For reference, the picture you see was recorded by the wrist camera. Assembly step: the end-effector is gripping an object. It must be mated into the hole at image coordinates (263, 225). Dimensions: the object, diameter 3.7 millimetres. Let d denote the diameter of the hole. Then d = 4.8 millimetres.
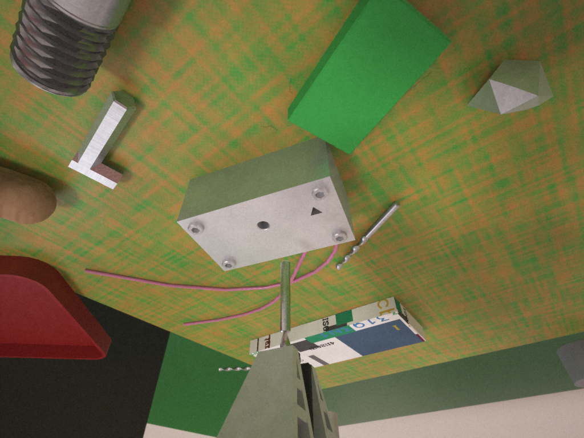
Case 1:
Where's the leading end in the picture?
[285, 262]

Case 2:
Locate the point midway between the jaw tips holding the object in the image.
[288, 360]

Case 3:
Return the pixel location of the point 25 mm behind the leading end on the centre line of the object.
[285, 329]

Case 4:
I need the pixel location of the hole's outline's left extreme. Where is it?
[257, 225]

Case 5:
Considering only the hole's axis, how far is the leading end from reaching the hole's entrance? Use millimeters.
14.1 mm

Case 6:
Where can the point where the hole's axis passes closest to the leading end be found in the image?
[261, 254]

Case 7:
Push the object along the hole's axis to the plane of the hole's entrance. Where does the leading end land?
[285, 233]

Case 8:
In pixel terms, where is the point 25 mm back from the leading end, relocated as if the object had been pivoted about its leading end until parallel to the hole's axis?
[284, 324]

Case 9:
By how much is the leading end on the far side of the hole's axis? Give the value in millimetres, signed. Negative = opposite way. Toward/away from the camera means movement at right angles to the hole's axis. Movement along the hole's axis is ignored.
+4.4

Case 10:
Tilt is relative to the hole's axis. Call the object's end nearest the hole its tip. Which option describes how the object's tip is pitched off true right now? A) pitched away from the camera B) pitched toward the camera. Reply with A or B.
B

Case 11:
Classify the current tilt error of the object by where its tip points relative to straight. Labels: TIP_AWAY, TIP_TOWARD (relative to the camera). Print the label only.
TIP_TOWARD

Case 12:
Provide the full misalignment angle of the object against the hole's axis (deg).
11.5°
